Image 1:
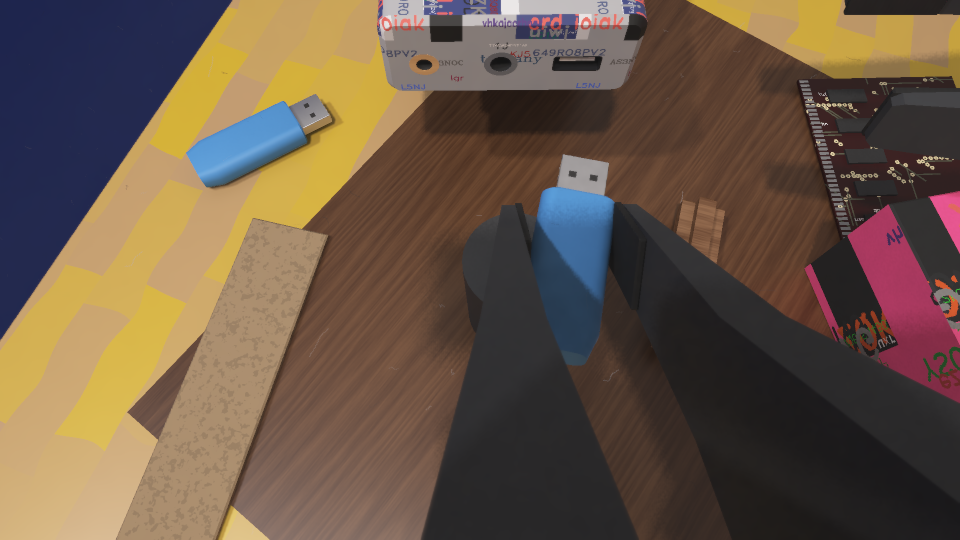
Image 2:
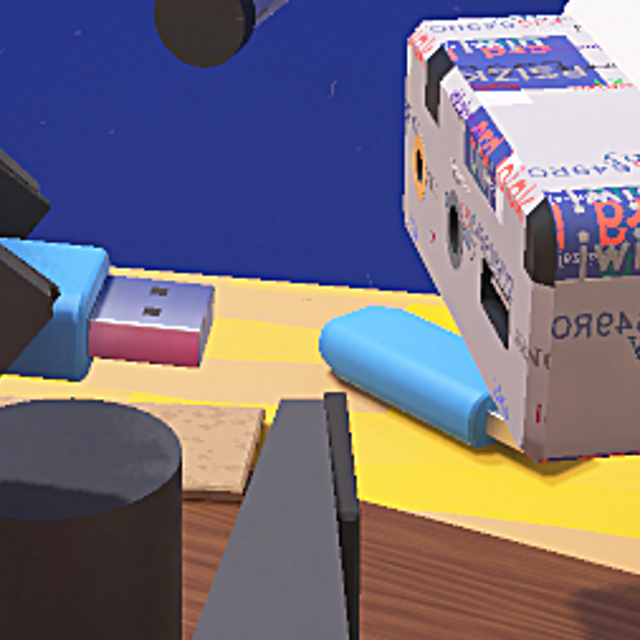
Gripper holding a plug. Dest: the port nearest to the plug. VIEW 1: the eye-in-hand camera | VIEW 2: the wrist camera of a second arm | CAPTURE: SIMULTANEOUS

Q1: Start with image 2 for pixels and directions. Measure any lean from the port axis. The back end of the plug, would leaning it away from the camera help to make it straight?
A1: No
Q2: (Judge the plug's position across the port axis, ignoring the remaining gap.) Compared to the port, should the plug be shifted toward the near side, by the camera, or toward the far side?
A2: Toward the near side, 1 mm.
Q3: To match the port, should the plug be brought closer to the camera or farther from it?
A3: Closer
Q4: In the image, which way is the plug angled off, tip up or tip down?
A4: Tip down
